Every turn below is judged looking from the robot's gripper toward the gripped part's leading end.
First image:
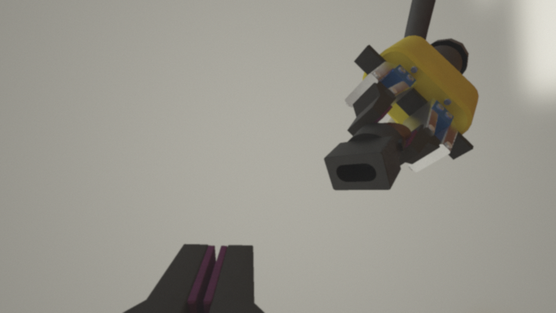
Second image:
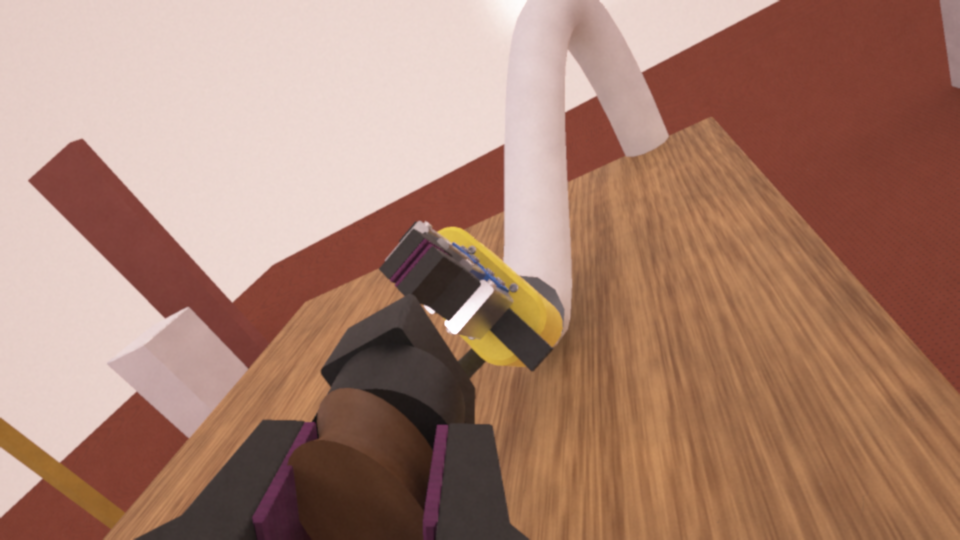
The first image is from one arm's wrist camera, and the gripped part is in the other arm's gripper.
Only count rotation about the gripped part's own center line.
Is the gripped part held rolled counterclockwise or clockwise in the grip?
Counterclockwise
